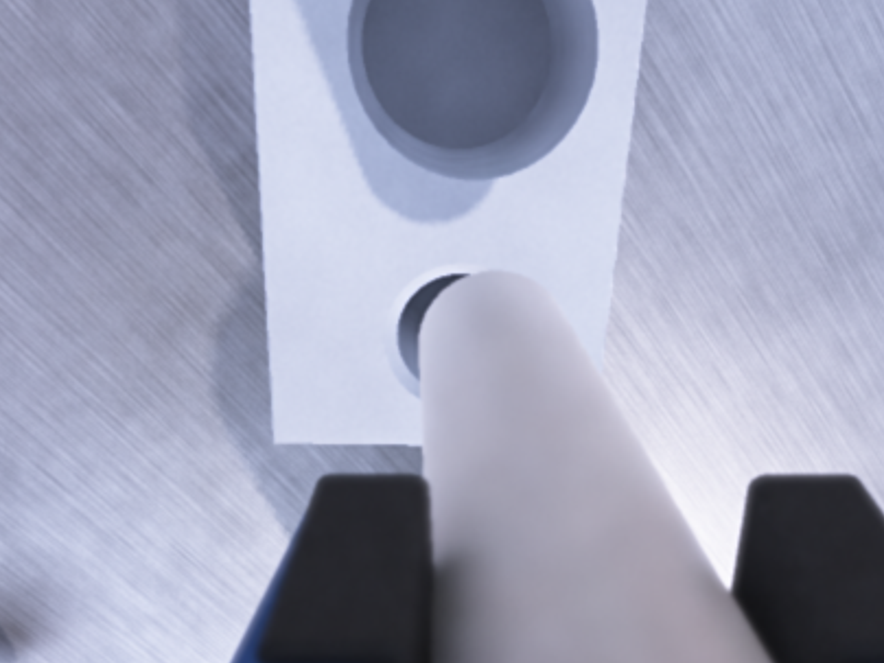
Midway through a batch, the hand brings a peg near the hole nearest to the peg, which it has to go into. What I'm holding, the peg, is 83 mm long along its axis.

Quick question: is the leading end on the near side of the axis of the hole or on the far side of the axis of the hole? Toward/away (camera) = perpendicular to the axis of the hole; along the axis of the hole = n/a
near side
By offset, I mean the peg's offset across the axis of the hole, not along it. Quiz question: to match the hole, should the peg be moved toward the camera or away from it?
Away from it
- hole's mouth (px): (461, 339)
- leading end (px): (494, 344)
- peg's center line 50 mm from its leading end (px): (556, 554)
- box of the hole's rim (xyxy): [397, 276, 525, 398]
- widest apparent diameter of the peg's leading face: 150 px
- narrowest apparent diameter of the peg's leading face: 141 px
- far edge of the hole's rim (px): (475, 397)
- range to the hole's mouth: 13.0 cm
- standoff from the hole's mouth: 19.8 mm
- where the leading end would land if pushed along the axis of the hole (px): (482, 302)
